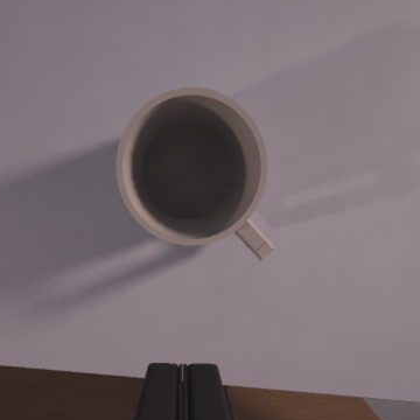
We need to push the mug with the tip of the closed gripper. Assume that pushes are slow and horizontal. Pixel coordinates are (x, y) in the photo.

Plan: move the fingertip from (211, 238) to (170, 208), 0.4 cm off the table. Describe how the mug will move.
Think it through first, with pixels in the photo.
In the photo, it goes mostly left.
The center of mass is at (195, 178).
The push's line passes below the center of mass.
Pushing left, below the center of mass, turns it clockwise.
Answer: It slides, and turns clockwise by about 25° (seen from above).
